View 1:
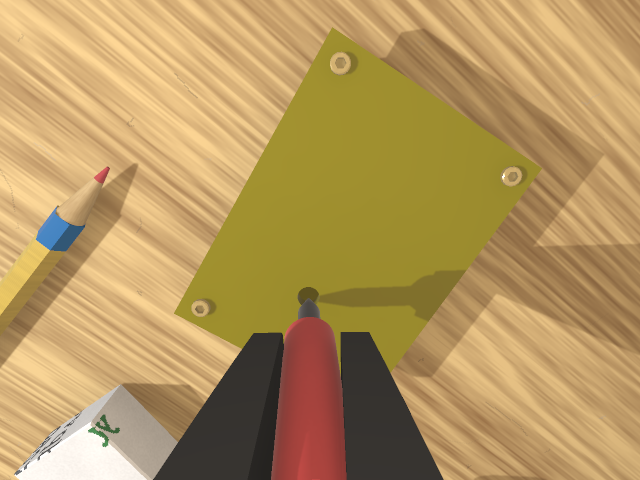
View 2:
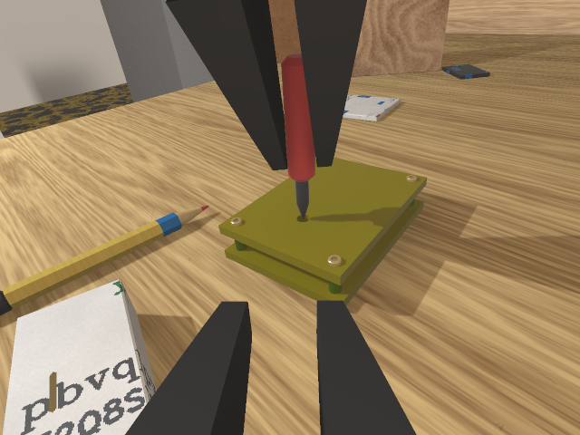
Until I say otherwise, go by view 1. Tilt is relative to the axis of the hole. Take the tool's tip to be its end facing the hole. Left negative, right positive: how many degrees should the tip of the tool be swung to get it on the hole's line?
2°

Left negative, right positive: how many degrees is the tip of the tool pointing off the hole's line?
-2°
